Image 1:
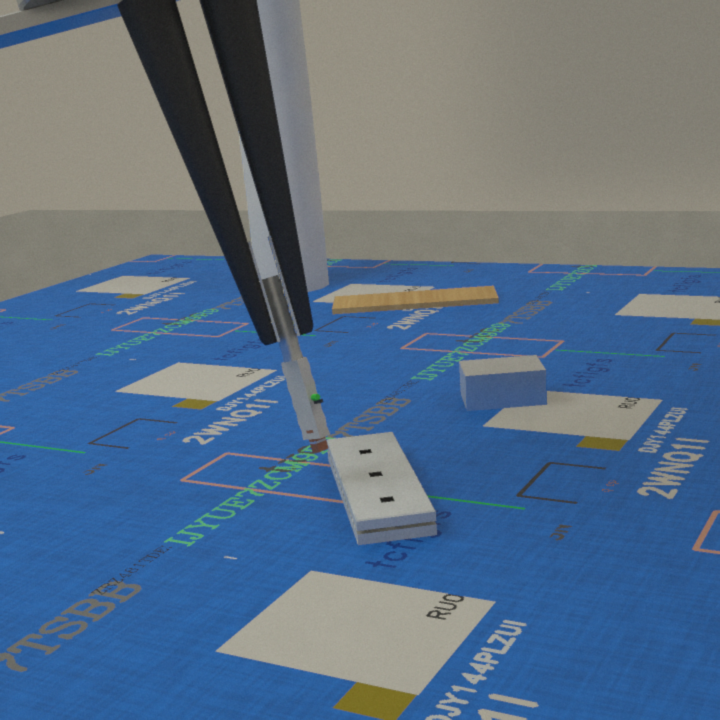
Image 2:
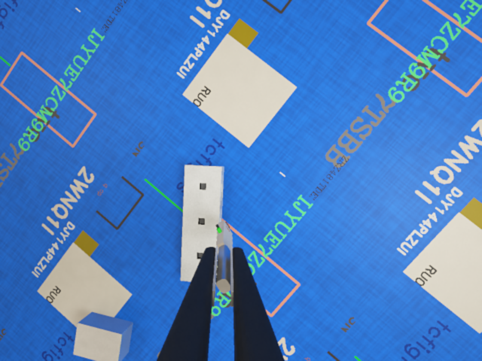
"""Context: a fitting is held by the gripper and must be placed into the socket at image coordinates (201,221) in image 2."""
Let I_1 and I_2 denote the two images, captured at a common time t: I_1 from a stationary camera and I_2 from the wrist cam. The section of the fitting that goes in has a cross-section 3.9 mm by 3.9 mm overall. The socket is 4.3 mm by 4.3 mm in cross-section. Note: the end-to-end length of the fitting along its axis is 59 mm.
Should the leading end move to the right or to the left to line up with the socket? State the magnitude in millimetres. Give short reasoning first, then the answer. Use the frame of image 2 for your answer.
Leading end at (225, 225), socket at (201, 221)
Gap along the axis ≈ 10.8 mm
Pushed straight in, it lands at (228, 221)
Its miss has a component of 26.8 px to the right
Scale that way ≈ 1.53 px/mm
Offset = 26.8 / 1.53 = 17.5 mm
Answer: 17.5 mm left

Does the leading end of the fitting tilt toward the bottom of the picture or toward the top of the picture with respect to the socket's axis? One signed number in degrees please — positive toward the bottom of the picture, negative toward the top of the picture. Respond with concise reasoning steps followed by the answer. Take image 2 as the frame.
Leading end at (225, 225)
50 mm back along its center line: (224, 273)
If it were straight, that would be at (203, 249)
The difference has a component of 24.2 px toward the bottom of the picture
At about 2.32 px/mm, that's 24.2 / 2.32 = 10.4 mm
Its back end leans asin(10.4 / 50) = 12° that way, so its leading end points toward the top of the picture
Answer: -12
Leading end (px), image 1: (320, 450)
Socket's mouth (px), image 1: (375, 474)
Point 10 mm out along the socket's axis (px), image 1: (373, 445)
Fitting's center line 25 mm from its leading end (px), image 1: (298, 377)
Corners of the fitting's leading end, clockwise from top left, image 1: (312, 452), (322, 449), (328, 448), (319, 452)
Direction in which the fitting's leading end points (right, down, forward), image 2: [-0.05, -0.25, 0.97]
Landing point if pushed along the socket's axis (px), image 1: (323, 481)

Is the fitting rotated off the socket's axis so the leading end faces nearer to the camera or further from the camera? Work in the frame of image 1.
Nearer

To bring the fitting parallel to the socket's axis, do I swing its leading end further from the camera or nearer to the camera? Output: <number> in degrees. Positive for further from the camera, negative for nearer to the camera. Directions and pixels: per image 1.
11
